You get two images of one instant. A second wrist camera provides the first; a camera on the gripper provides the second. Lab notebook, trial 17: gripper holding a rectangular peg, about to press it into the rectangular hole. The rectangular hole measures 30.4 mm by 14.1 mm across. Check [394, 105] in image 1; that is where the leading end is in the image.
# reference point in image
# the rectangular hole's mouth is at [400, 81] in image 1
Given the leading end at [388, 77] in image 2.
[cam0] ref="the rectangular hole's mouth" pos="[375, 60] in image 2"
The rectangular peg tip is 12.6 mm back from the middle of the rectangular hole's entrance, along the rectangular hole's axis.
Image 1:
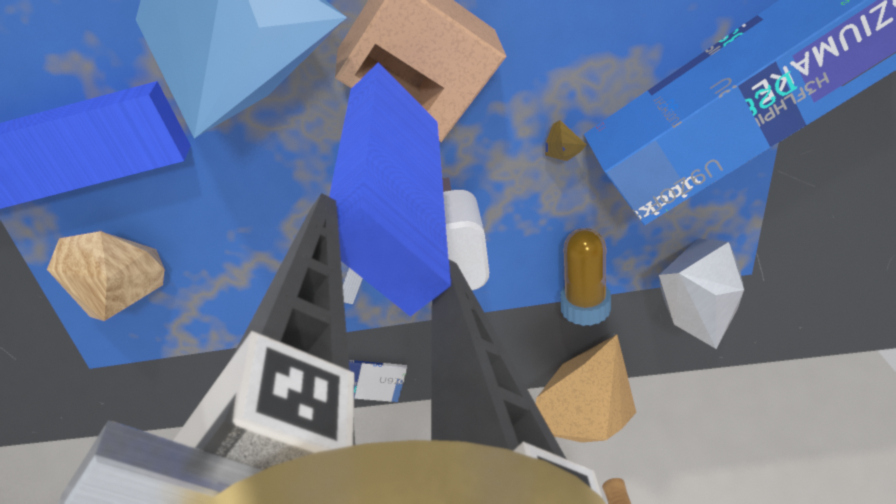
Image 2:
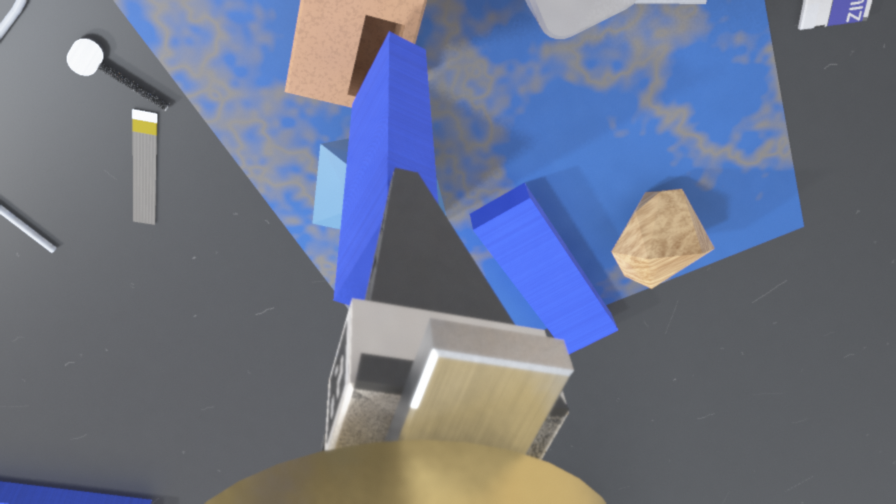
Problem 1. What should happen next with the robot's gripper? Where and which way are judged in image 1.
Tilt the rectangular peg's tail end 3° right and 3° to the far side, pivoting on its leading end. Roll it 12° counterclockwise, as seen from its tail end. Shift the rectangular peg 3 mm right and 3 mm to the near side. Then push it straight in.
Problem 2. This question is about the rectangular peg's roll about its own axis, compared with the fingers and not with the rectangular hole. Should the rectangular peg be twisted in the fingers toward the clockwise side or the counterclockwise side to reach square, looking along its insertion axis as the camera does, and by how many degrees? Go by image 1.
the counterclockwise side, 12 degrees
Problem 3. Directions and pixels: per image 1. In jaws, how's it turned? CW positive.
+12°
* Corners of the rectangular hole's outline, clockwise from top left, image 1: [375, 43], [444, 88], [423, 117], [354, 75]
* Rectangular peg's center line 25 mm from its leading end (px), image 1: [393, 134]
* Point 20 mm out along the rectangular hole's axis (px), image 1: [402, 104]
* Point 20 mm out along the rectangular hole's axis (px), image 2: [375, 83]
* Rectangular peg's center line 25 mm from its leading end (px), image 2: [387, 112]
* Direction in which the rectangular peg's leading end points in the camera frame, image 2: [-0.06, -0.64, 0.76]
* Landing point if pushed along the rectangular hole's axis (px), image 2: [387, 63]
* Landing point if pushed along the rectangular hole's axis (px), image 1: [393, 91]
